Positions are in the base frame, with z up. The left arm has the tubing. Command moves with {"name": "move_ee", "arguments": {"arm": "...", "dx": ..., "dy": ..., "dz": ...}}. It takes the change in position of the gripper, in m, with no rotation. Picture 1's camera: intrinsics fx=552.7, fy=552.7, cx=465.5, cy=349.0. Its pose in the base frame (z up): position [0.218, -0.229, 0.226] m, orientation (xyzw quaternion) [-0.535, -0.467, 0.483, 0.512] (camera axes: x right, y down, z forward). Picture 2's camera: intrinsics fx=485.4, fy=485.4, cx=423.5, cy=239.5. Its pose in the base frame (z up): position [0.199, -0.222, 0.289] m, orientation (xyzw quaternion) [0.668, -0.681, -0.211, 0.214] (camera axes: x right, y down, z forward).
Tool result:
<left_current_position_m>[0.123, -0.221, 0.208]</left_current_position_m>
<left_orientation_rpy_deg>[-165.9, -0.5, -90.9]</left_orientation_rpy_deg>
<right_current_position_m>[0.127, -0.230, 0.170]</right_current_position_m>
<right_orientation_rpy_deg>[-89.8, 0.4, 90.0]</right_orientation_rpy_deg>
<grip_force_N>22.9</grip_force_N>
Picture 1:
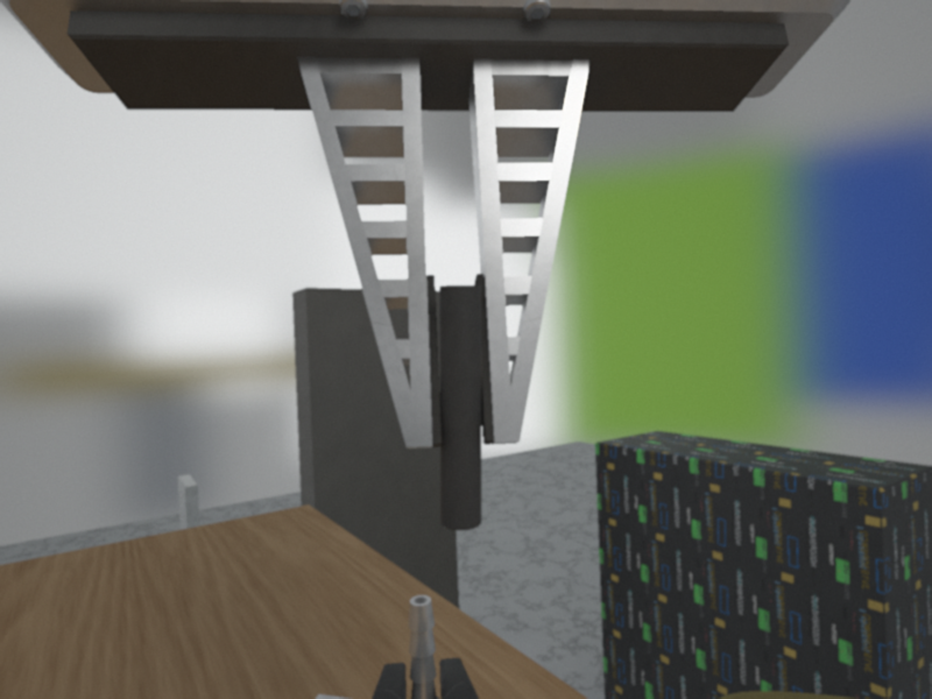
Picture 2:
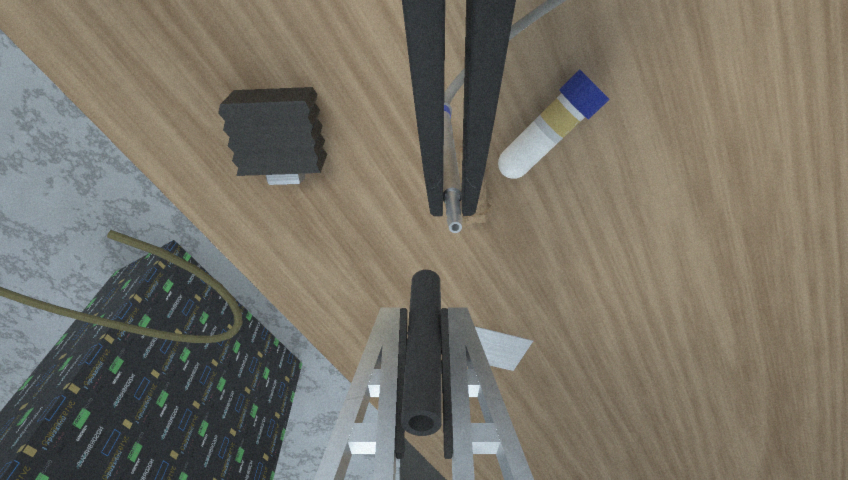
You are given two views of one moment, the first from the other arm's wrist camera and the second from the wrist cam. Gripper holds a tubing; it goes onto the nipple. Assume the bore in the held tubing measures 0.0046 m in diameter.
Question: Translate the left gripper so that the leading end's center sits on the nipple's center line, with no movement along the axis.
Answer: {"name": "move_ee", "arguments": {"arm": "left", "dx": 0.011, "dy": -0.008, "dz": 0.000}}

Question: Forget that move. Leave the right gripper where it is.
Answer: {"name": "move_ee", "arguments": {"arm": "right", "dx": 0.000, "dy": 0.000, "dz": 0.000}}
